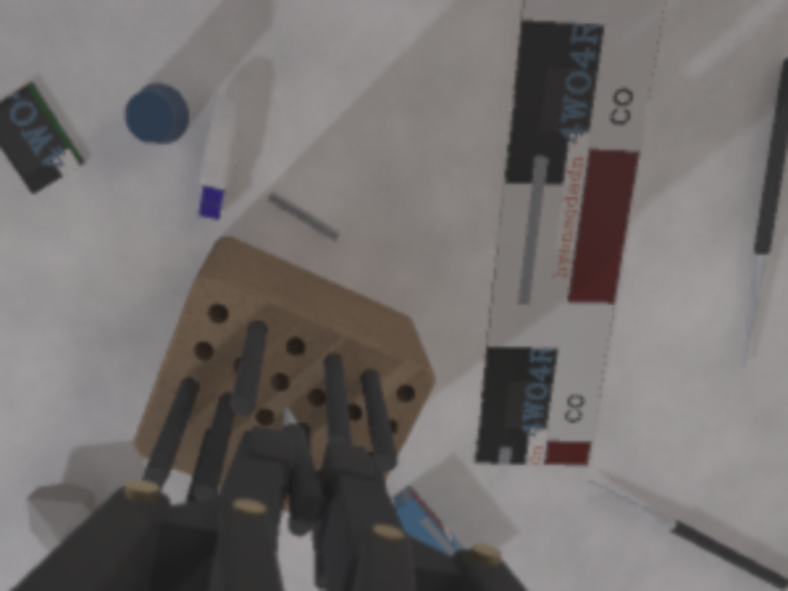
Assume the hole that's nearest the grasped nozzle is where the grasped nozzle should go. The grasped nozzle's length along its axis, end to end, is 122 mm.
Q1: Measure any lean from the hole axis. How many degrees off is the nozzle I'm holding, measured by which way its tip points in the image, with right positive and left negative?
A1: -2°
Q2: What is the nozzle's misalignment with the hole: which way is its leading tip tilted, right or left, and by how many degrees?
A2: Left, 2 degrees
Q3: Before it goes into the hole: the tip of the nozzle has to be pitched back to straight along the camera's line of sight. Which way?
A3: Toward the lens
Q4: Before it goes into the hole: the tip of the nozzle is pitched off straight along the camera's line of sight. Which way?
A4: Away from the lens
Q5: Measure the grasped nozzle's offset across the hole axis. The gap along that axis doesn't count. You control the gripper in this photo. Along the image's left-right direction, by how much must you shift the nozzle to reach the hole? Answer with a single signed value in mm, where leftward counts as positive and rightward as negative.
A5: +2.6 mm
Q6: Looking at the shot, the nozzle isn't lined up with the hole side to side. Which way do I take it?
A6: Left
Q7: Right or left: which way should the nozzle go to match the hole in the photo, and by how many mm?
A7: Left, 2.6 mm
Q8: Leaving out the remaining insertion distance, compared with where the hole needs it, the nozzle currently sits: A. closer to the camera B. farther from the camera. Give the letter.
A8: A
